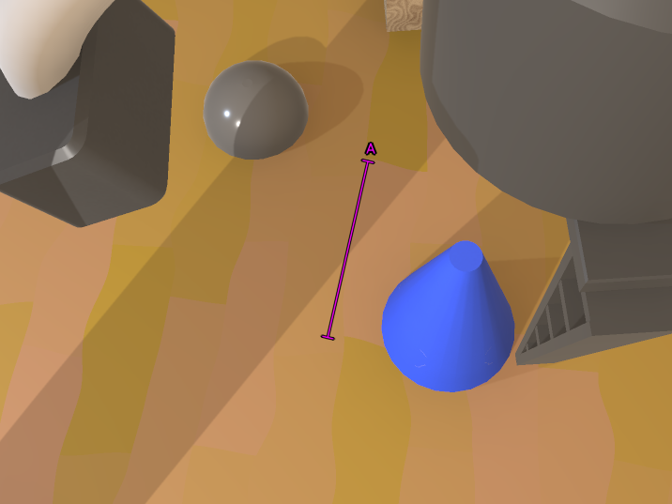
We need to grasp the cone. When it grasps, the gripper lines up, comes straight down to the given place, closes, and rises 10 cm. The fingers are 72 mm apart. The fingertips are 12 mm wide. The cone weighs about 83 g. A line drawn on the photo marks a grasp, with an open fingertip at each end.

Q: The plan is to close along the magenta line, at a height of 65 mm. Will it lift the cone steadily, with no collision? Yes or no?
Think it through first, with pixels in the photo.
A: Open fingertips: (327, 337) and (367, 161)
Way in: clear.
Between the pads: nothing. They close 26 mm to the side of it.
Answer: No
